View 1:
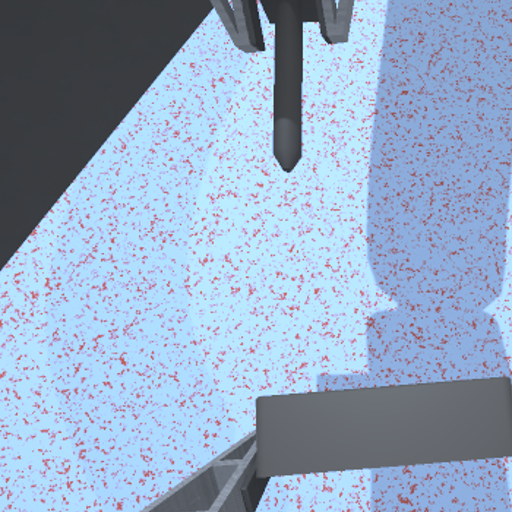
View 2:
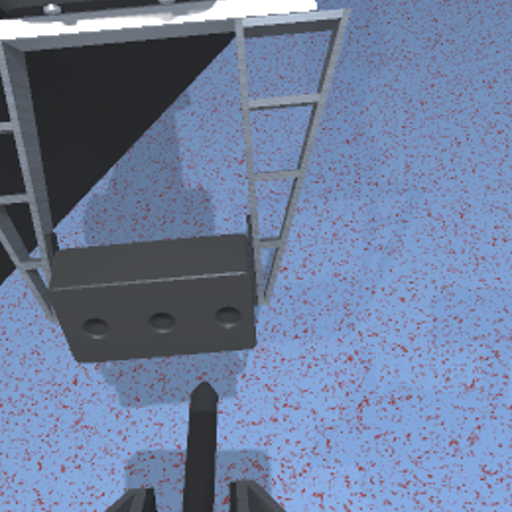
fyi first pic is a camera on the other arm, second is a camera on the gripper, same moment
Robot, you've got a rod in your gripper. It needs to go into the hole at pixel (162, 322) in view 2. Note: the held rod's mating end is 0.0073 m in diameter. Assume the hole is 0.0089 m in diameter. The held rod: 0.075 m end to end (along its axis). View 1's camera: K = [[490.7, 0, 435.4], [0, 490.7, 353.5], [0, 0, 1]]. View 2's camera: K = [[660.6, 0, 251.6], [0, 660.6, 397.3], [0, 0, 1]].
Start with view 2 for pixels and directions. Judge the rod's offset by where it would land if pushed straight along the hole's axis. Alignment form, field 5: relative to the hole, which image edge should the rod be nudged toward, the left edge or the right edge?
Left edge

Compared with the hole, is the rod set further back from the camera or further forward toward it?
Further forward

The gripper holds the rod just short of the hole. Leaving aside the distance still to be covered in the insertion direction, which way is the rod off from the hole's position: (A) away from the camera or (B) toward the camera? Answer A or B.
B

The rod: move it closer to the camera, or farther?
Farther

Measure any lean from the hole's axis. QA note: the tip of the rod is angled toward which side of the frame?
Right

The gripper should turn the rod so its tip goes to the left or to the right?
So the tip goes to the left.
